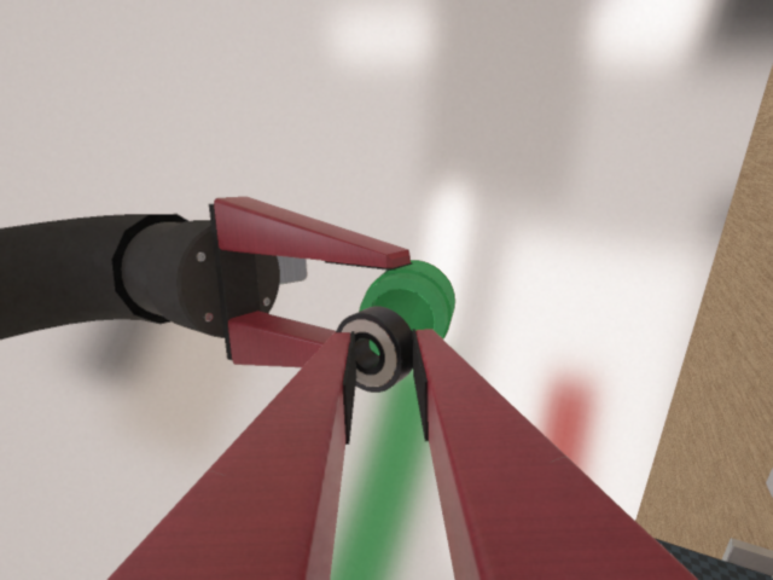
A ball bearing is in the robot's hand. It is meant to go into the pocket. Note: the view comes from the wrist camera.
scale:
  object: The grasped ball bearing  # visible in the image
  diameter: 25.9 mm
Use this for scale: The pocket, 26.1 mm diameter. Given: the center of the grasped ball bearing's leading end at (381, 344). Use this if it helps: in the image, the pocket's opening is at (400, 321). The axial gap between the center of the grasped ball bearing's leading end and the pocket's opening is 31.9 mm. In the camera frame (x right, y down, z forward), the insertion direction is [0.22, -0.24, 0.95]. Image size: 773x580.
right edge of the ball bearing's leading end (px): (416, 352)
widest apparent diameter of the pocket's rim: 66 px
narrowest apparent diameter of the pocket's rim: 62 px
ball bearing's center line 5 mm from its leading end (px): (373, 349)
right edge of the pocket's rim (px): (433, 323)
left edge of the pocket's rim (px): (368, 319)
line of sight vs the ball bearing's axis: 38°
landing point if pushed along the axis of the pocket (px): (400, 316)
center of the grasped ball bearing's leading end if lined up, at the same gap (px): (382, 350)

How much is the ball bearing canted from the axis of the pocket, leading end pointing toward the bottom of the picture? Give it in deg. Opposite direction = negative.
0

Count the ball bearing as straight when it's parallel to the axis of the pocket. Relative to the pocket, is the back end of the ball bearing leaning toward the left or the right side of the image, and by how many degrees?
Toward the left side, 19 degrees
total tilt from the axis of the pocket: 19°
